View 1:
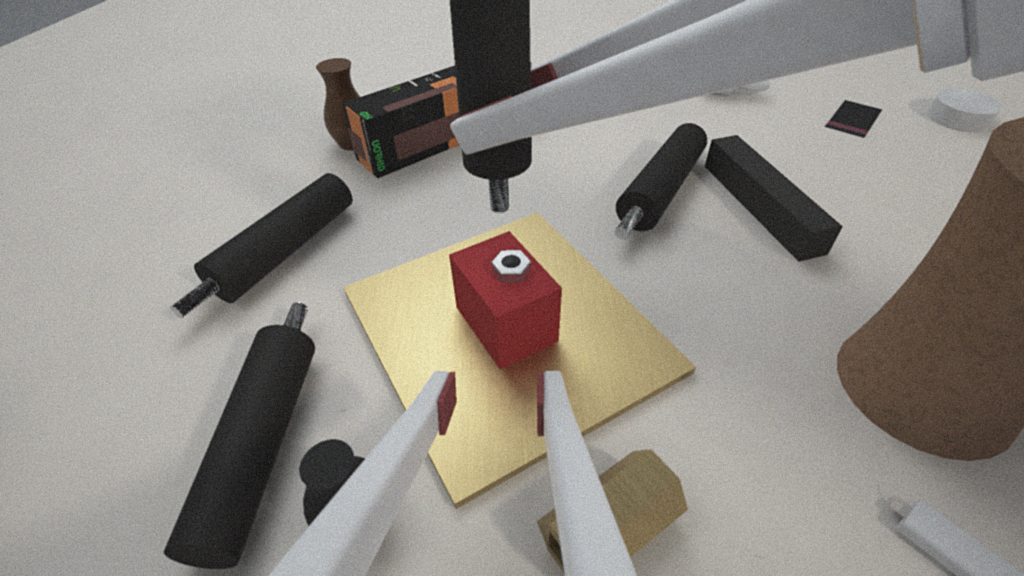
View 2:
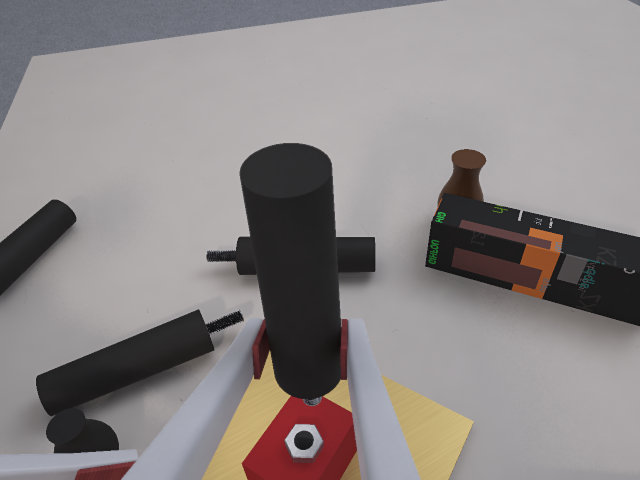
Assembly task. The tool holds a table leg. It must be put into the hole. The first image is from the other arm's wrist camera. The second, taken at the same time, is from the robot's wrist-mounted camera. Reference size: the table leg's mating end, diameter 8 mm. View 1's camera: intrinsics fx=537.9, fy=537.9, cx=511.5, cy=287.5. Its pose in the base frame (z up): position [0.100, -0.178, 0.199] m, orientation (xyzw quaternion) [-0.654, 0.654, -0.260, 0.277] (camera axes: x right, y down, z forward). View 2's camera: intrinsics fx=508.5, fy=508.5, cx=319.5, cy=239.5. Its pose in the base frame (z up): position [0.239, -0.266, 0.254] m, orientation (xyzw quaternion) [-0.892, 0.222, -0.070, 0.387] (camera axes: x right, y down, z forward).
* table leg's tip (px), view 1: (499, 208)
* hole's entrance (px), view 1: (511, 261)
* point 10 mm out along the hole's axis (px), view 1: (510, 243)
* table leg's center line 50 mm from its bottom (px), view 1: (493, 87)
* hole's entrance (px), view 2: (303, 440)
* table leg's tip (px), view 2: (312, 397)
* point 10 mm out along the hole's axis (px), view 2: (302, 429)
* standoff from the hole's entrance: 22 mm
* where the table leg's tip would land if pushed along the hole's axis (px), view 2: (315, 424)
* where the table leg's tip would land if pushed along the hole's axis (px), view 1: (501, 249)
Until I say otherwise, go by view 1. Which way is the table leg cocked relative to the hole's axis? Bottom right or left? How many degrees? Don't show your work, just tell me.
0°
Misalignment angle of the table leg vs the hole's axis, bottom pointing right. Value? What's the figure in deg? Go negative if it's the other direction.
0
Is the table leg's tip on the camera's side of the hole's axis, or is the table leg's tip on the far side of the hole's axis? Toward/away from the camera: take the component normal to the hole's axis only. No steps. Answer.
far side
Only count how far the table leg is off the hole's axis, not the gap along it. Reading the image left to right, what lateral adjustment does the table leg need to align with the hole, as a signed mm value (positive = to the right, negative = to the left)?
+4 mm
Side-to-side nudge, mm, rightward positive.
4 mm
